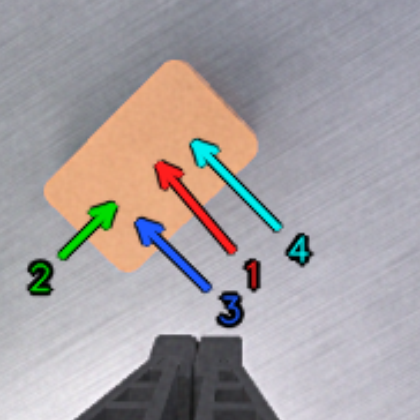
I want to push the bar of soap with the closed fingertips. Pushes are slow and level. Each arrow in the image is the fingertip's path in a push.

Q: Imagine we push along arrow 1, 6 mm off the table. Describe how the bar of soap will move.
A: It slides along with almost no turn.
